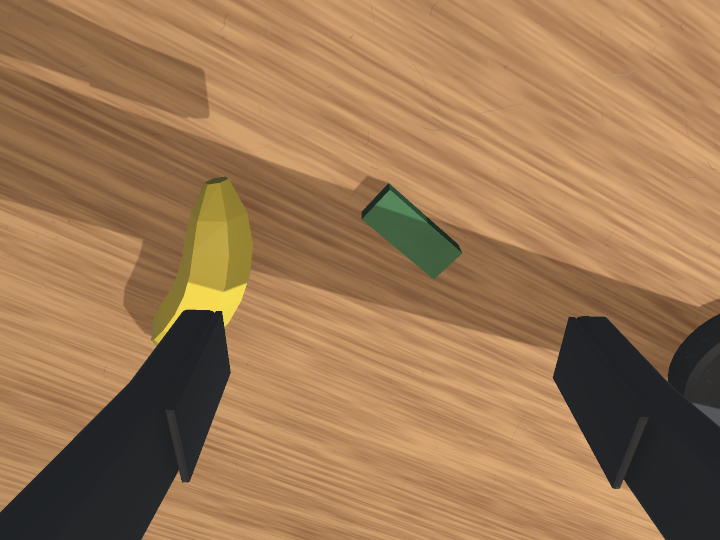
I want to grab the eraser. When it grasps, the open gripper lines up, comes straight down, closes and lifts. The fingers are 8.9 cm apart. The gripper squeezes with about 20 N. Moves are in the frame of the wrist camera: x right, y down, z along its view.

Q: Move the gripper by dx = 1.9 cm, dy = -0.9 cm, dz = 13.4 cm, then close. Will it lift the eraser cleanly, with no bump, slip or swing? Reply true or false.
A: false

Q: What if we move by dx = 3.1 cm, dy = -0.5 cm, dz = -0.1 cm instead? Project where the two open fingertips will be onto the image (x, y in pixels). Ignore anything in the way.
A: [342, 323] and [678, 329]

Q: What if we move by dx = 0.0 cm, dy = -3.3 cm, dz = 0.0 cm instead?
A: [227, 218] and [559, 224]

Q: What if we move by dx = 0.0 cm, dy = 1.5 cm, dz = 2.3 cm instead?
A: [247, 377] and [528, 381]
